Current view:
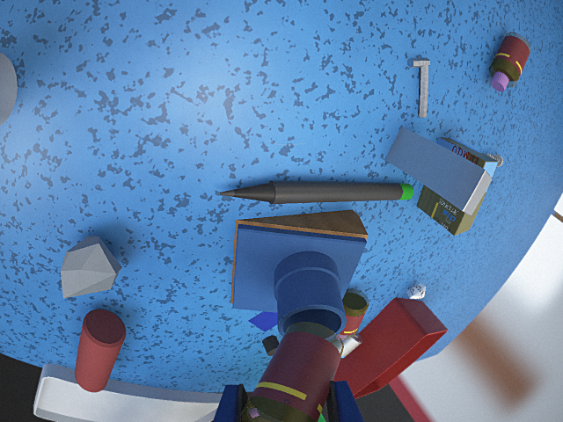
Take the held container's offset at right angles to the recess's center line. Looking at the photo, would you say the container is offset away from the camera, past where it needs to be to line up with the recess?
No
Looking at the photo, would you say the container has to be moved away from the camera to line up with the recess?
Yes
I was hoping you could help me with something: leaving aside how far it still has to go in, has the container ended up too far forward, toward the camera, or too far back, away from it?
forward
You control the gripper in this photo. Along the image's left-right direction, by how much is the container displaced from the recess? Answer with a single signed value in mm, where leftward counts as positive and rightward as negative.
-1 mm
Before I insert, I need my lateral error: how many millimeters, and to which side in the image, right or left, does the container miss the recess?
1 mm, right
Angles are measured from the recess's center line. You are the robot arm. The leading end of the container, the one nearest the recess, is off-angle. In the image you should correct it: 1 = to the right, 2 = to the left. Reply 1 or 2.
2
